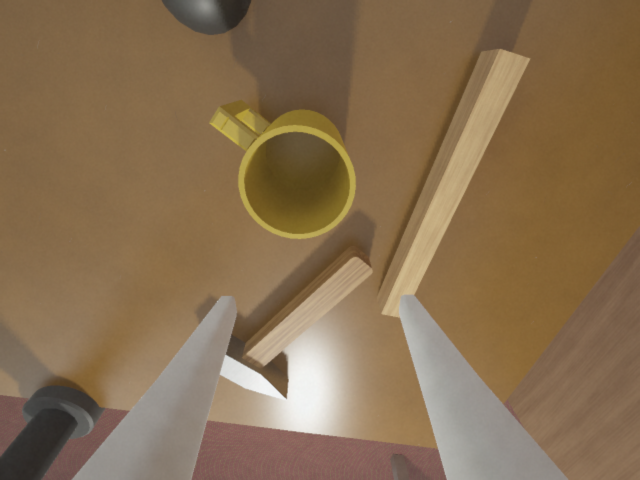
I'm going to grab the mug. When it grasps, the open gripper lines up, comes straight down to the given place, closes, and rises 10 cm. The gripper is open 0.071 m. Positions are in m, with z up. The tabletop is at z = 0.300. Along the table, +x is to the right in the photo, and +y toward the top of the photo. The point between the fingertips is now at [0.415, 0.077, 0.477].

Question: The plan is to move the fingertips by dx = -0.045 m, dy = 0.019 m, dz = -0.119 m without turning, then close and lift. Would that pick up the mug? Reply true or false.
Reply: true
